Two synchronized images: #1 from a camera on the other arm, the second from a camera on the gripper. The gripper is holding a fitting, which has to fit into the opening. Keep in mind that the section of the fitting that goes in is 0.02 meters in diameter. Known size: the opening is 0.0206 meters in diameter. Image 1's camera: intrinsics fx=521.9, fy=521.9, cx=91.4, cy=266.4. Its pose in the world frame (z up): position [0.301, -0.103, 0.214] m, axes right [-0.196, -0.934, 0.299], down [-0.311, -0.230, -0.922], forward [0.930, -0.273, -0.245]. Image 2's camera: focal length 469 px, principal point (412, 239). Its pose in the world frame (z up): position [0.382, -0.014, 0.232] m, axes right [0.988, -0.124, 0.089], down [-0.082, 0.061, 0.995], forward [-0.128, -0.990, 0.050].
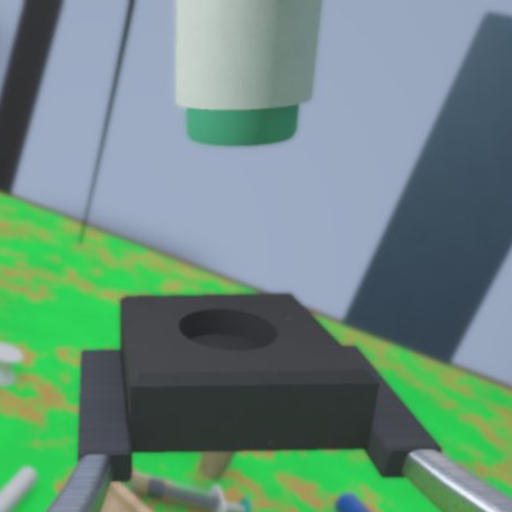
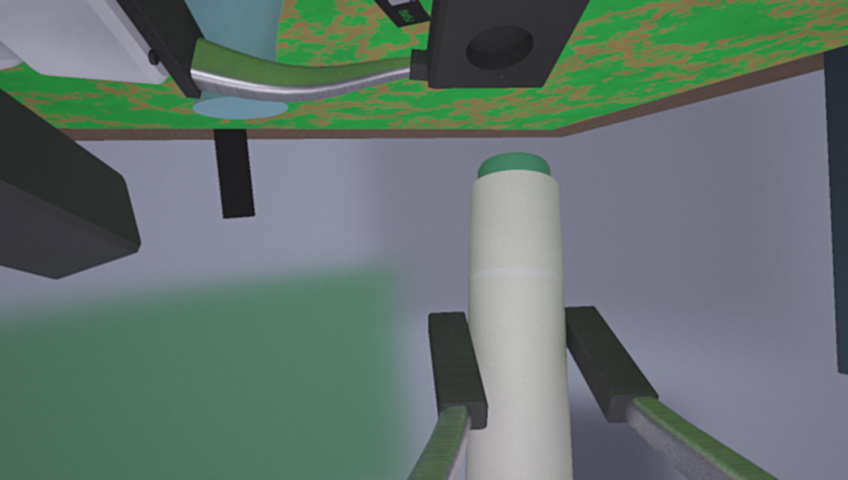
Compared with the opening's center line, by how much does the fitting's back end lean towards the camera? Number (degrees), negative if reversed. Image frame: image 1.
6
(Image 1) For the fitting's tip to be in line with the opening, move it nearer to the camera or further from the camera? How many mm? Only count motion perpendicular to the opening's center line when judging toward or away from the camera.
nearer, 0.2 mm
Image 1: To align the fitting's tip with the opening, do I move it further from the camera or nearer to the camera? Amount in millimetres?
nearer, 0.2 mm
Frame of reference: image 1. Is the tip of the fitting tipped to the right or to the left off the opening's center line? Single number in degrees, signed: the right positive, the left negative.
1
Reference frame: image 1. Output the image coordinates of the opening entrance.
(227, 328)
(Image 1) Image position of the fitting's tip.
(240, 135)
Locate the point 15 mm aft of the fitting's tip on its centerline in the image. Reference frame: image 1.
(244, 50)
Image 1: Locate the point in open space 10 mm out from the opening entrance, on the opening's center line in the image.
(230, 284)
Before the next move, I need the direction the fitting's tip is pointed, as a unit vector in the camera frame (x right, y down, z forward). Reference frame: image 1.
[0.06, 0.91, 0.42]
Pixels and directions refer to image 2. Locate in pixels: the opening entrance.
(499, 49)
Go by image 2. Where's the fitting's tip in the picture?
(513, 168)
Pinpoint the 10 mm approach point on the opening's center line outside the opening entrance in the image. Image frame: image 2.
(502, 77)
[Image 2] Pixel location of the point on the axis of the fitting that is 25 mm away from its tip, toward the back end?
(514, 252)
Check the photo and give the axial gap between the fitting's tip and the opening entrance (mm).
40.0 mm
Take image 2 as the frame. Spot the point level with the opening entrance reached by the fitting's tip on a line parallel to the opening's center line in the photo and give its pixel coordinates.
(499, 48)
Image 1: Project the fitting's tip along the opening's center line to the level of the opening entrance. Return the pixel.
(226, 327)
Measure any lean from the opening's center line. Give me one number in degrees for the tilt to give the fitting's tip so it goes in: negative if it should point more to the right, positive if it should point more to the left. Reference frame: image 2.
+5°
